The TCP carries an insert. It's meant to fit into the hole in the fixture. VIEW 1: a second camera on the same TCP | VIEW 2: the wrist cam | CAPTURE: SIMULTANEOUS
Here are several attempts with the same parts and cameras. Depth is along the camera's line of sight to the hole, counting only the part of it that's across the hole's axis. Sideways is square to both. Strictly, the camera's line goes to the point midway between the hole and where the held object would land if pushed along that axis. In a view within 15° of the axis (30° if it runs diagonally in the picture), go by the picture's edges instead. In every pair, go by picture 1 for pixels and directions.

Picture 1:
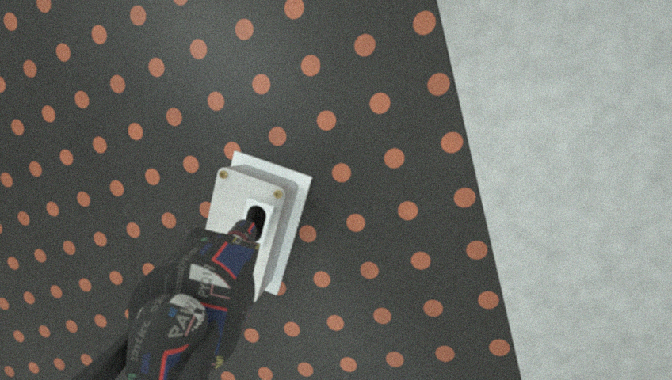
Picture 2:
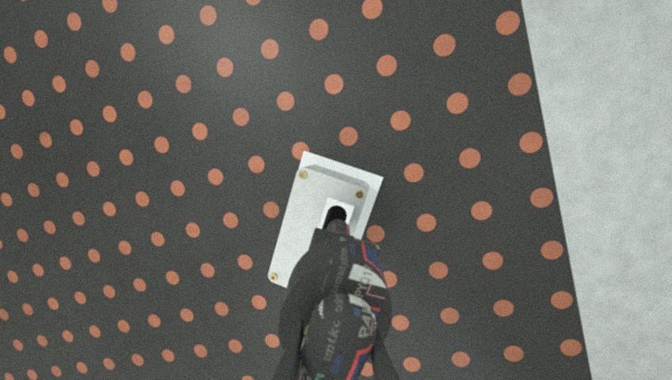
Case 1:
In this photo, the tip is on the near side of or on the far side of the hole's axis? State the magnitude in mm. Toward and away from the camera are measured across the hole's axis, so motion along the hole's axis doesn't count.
Near side, 3.5 mm

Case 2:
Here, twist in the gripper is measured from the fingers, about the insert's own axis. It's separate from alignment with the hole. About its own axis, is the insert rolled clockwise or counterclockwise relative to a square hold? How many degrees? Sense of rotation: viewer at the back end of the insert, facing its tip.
Clockwise, 17 deg

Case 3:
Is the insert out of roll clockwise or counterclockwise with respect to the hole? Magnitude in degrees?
0 deg
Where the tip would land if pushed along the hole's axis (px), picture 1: (261, 226)

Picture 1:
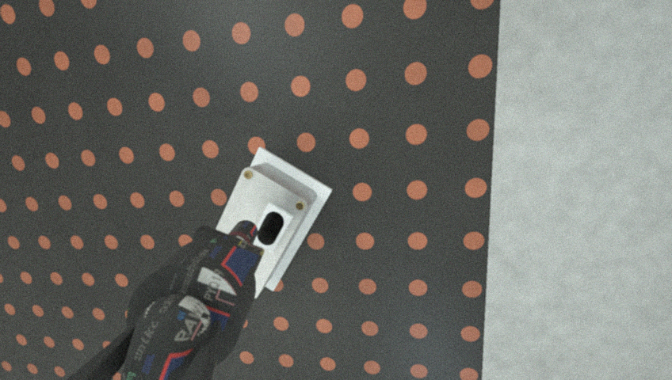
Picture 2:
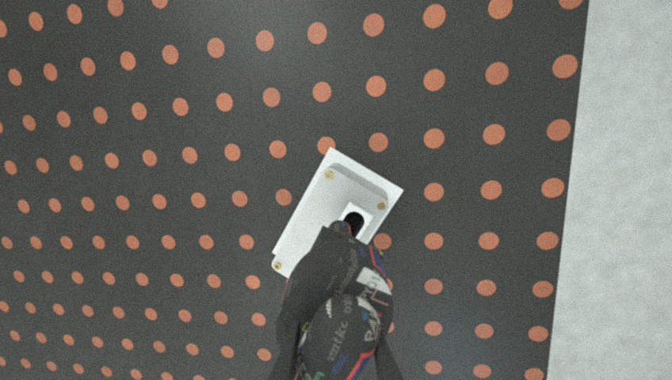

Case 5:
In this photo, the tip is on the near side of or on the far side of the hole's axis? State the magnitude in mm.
Far side, 2.6 mm

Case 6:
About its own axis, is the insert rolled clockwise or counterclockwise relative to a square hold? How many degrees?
Clockwise, 25 deg

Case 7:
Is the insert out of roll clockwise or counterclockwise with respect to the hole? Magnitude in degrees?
Counterclockwise, 4 deg
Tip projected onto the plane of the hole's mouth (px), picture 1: (261, 223)

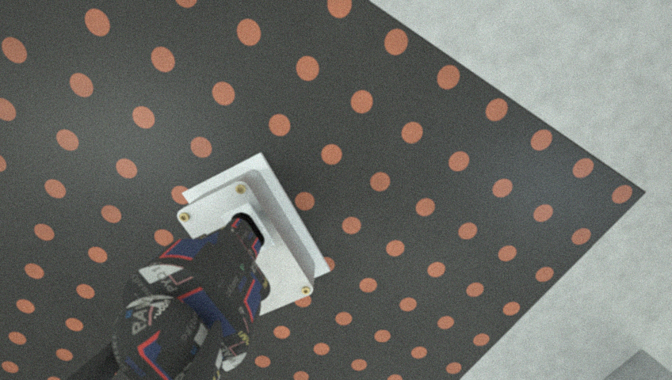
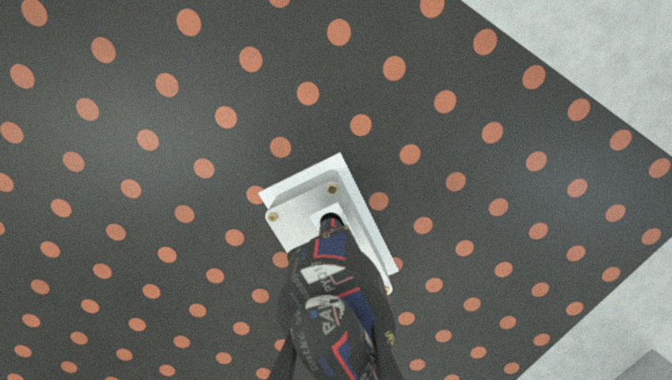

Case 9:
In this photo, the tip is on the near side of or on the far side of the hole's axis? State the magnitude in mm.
0.0 mm

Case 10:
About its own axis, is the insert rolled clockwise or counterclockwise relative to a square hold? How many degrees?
Counterclockwise, 26 deg

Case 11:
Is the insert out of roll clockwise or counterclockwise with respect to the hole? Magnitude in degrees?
0 deg
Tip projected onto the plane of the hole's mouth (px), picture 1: (248, 231)

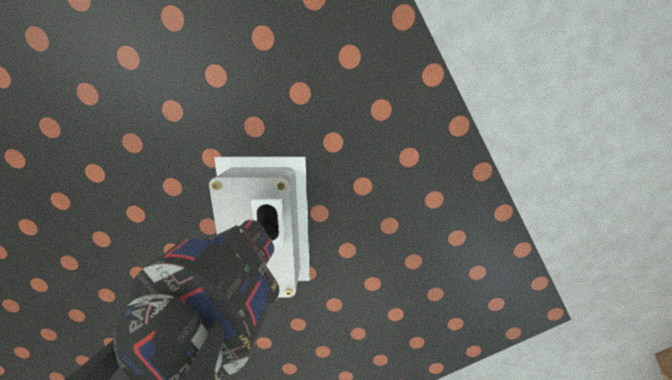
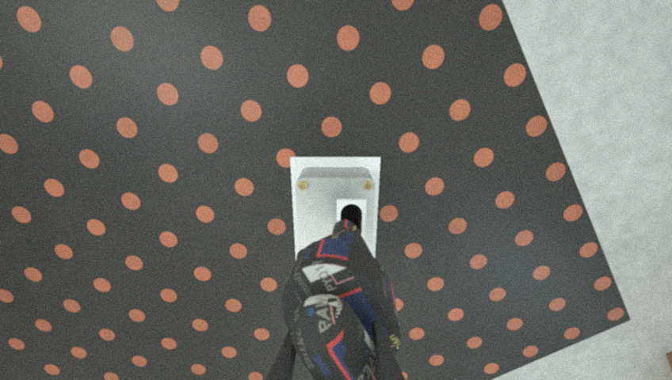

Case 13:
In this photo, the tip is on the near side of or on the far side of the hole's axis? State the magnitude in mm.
Far side, 2.5 mm

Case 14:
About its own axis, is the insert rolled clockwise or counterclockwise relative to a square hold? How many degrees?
Counterclockwise, 29 deg

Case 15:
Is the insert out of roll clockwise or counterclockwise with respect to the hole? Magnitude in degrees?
Counterclockwise, 29 deg
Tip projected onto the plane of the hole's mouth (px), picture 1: (265, 225)
